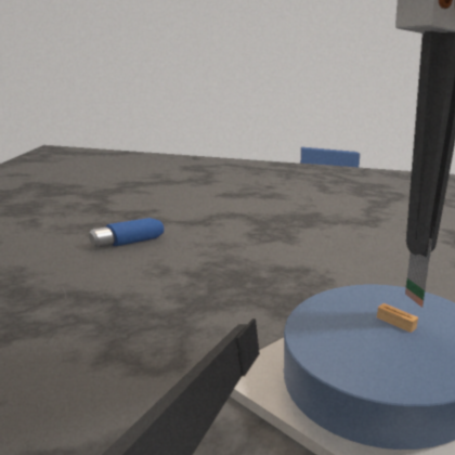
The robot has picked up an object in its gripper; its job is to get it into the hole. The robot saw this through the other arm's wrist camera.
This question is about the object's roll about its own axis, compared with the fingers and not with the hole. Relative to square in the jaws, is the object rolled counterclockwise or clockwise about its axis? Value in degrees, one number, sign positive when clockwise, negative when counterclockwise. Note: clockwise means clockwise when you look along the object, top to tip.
4
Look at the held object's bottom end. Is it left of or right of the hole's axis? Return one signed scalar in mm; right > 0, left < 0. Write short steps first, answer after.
Tip at (413, 300), hole at (397, 312)
Gap along the axis ≈ 4.5 mm
Pushed straight in, it lands at (412, 307)
Its miss has a component of 13.6 px right
Scale that way ≈ 1.89 px/mm
Offset = 13.6 / 1.89 = 7.2 mm
Final answer: 7.2
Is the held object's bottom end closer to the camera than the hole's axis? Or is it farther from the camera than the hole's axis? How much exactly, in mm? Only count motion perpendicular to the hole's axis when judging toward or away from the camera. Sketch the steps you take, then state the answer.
Tip at (413, 300), hole at (397, 312)
Gap along the axis ≈ 4.5 mm
Pushed straight in, it lands at (412, 307)
Its miss has a component of 6.5 px farther from the camera
Scale that way ≈ 0.88 px/mm
Offset = 6.5 / 0.88 = 7.4 mm
Final answer: 7.4 mm farther
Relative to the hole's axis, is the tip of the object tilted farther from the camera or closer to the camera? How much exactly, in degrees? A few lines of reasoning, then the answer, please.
If it were straight, the object would be seen about 64° from end-on
It's seen about 62° from end-on
Its top leans 64 - 62 = 2° closer to the camera, so its tip points farther from the camera
Final answer: 2° farther
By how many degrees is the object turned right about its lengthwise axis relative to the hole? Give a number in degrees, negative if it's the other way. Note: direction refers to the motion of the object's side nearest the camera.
-26
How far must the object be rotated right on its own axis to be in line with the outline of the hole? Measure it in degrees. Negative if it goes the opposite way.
26
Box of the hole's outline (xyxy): [383, 306, 412, 318]
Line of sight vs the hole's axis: 62°
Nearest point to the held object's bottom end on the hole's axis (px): (399, 304)
